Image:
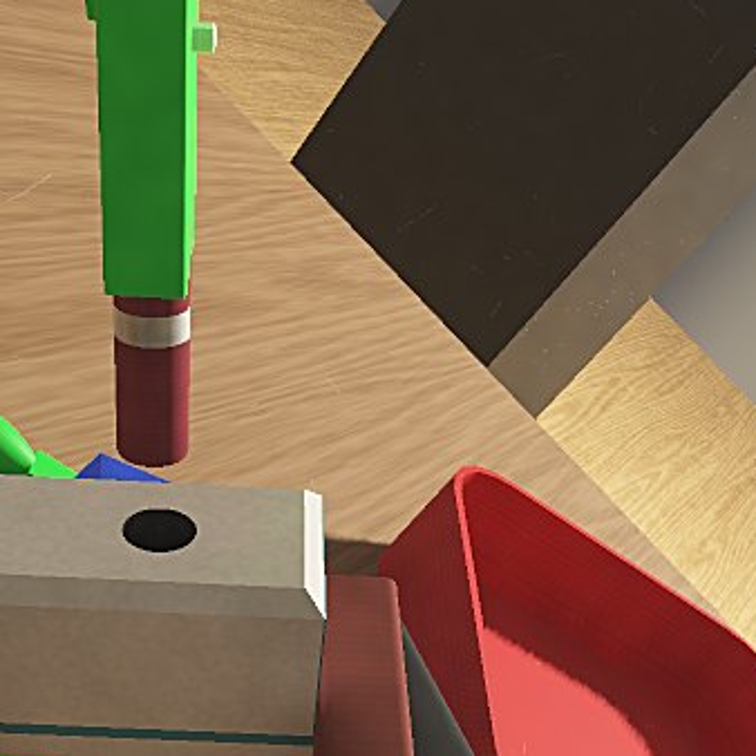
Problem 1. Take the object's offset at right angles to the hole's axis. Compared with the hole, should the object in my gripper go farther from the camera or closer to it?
It should go farther from the camera.

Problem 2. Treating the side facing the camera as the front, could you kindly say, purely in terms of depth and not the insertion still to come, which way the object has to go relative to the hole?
Toward the back

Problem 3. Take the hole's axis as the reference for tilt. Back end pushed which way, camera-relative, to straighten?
Toward the camera.
